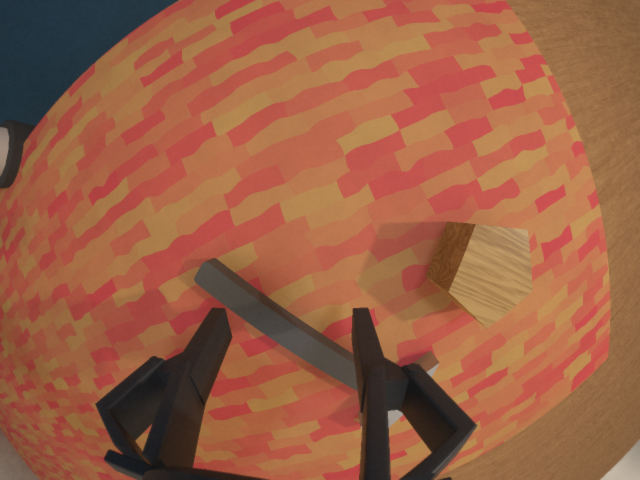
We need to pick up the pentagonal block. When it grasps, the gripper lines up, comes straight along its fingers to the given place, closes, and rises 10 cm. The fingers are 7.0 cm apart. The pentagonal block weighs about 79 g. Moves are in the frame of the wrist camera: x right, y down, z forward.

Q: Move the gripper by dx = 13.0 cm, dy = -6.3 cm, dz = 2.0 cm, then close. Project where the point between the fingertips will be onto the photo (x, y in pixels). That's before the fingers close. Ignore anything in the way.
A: (484, 216)

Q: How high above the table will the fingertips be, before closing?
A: 1.8 cm

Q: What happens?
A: It's held firmly, and lifts cleanly.

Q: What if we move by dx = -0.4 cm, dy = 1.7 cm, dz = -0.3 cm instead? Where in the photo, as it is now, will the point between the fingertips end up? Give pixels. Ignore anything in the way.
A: (281, 355)

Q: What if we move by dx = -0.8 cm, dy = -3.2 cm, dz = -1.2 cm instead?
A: (269, 271)

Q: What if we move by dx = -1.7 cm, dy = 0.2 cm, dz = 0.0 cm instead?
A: (259, 327)

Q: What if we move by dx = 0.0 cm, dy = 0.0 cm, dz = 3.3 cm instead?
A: (294, 310)

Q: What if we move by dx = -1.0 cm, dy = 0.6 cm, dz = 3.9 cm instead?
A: (281, 316)

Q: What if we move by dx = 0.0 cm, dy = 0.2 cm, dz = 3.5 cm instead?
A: (294, 312)

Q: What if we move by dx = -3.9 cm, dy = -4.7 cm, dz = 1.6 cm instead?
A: (228, 240)
